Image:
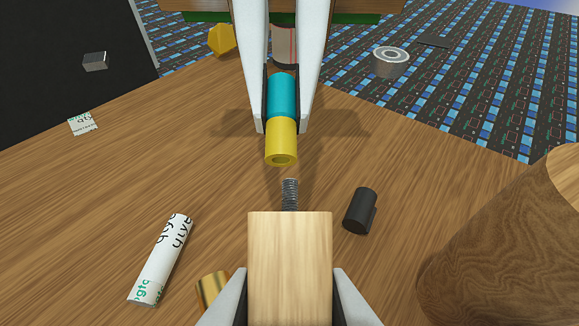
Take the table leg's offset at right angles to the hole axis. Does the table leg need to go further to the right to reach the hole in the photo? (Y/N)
N
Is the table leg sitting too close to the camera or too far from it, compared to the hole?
Too close
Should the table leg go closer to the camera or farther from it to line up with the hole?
Farther
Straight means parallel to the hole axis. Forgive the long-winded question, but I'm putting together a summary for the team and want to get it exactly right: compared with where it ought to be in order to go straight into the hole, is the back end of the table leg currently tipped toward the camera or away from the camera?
Toward
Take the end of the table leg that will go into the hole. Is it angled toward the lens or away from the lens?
Away from the lens
